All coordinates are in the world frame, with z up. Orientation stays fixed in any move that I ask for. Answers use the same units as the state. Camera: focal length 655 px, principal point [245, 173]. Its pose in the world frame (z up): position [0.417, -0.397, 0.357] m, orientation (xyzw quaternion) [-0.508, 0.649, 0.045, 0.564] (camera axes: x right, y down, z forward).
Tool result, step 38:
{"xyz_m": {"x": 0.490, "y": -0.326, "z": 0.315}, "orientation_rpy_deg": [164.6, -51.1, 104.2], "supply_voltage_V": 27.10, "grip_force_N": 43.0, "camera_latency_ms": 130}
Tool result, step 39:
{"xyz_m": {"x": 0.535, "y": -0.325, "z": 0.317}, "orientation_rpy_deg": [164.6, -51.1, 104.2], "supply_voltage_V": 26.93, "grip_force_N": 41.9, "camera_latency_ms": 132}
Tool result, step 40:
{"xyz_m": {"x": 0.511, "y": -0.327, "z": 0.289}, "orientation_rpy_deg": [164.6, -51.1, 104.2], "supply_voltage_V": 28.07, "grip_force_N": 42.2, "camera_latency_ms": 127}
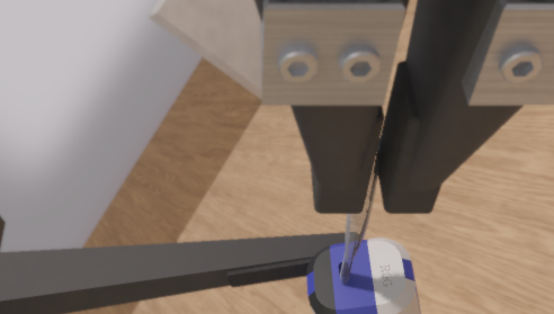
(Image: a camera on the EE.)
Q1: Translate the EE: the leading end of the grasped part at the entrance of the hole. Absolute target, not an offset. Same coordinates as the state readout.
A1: {"x": 0.514, "y": -0.327, "z": 0.289}
